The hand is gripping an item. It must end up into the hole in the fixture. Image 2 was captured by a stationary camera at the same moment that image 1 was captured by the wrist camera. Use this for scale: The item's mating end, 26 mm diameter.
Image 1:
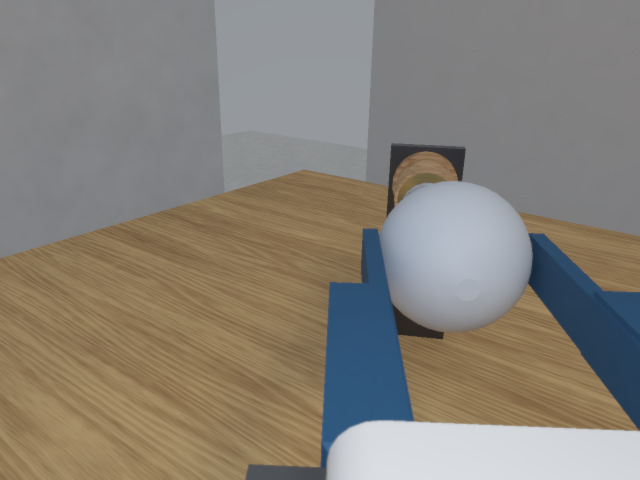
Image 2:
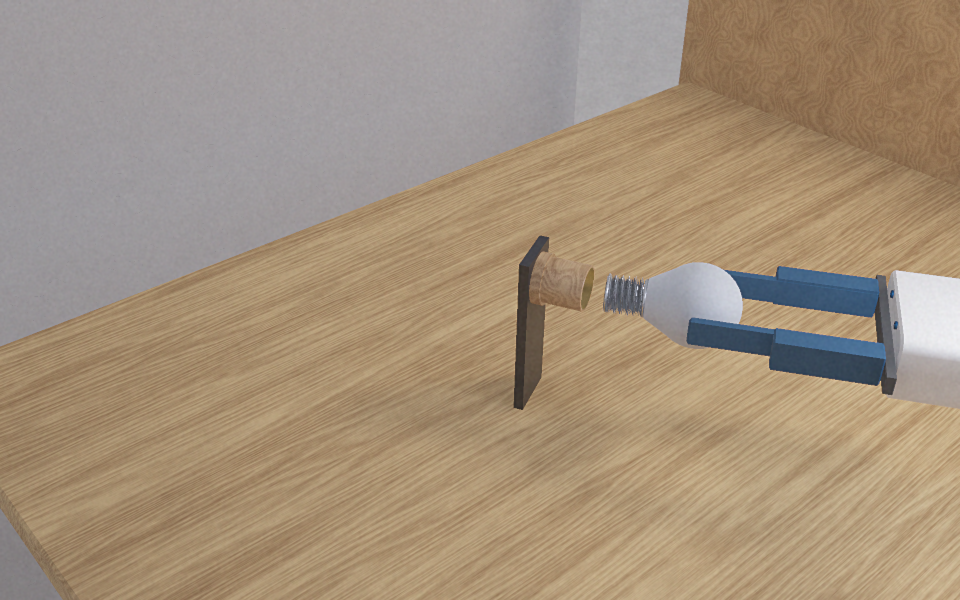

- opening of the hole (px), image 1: (425, 200)
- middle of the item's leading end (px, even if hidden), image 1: (426, 208)
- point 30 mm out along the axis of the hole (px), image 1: (426, 220)
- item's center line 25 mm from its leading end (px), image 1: (435, 226)
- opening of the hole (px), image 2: (587, 288)
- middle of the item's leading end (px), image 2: (606, 292)
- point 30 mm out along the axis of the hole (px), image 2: (632, 298)
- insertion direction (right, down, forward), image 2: [-0.93, -0.22, 0.30]
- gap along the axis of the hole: 12.2 mm
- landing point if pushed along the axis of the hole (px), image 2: (587, 288)
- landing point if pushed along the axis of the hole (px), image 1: (426, 200)
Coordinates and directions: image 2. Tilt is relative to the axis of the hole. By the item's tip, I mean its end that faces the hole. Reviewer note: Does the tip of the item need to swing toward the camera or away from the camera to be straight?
The tip needs to swing 6° away from the camera.
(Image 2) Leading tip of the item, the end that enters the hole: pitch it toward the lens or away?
Away
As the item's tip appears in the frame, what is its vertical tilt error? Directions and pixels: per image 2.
Tip tilted down
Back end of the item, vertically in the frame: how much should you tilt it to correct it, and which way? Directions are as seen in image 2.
5°, down
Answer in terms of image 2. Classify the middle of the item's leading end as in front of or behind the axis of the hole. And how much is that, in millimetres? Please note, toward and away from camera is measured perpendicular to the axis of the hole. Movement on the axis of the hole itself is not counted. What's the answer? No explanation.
behind, 0.4 mm
